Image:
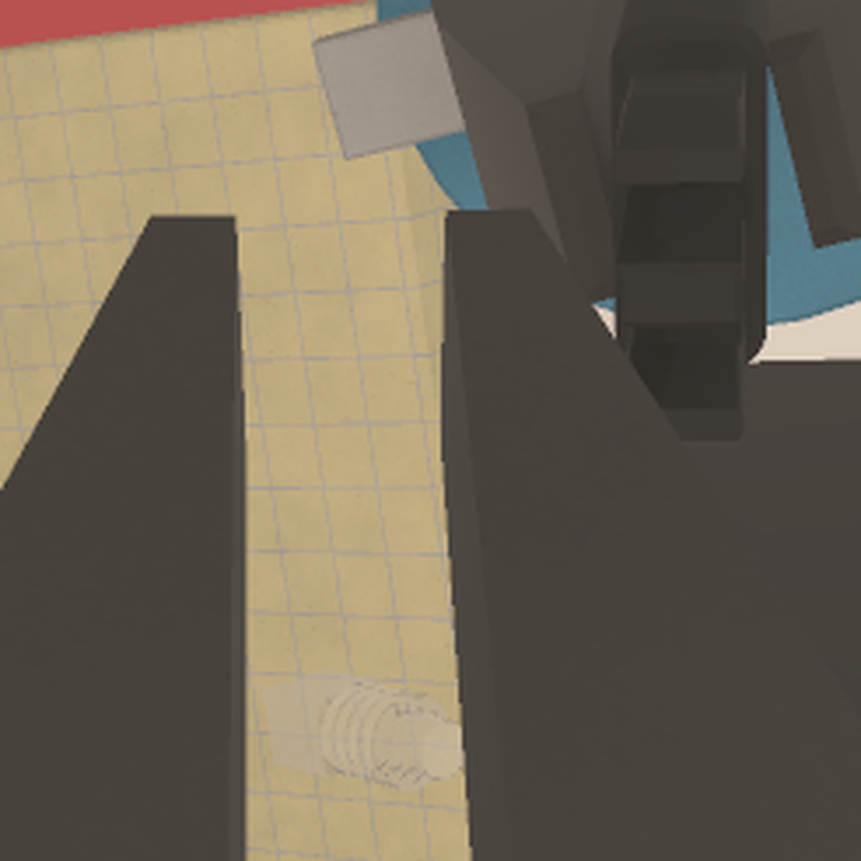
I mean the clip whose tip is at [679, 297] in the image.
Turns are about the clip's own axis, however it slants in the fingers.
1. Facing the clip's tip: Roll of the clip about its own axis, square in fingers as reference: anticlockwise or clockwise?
Clockwise
